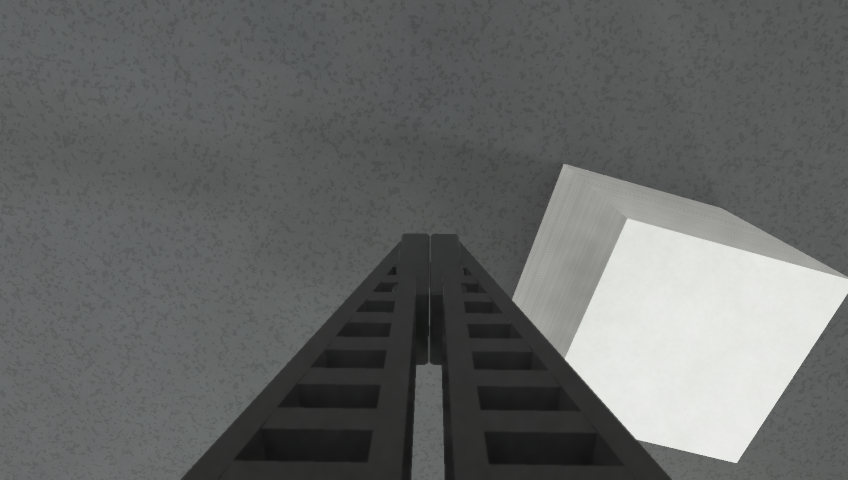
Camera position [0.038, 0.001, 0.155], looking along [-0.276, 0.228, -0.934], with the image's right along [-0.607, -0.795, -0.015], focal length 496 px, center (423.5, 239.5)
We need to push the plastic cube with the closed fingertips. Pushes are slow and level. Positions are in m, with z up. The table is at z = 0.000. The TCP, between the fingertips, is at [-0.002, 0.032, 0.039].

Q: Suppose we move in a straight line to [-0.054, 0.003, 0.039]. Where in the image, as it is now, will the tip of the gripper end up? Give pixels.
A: [631, 343]

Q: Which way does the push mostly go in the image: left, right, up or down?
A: right

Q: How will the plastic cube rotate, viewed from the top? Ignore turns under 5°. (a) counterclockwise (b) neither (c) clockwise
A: a

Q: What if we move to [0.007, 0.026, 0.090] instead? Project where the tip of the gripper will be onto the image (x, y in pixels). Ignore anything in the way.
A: [425, 332]

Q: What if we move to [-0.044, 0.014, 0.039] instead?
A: [577, 340]
